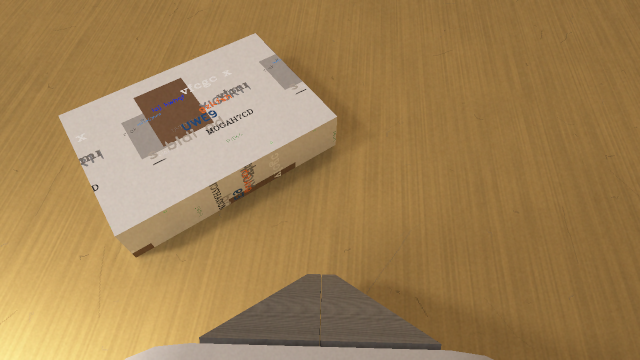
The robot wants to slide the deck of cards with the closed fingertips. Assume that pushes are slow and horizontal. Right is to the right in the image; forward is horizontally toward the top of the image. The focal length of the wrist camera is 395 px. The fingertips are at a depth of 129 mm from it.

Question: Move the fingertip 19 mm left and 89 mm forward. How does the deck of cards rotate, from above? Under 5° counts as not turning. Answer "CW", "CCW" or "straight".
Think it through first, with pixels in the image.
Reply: The push goes from [321, 294] to [277, 96].
In the image, it goes mostly up.
The center of mass is at [203, 130]. Projected to the push's height, it's at [200, 124].
The push's line passes right of the center of mass.
Pushing up, right of the center of mass, turns it counterclockwise.
Answer: CCW
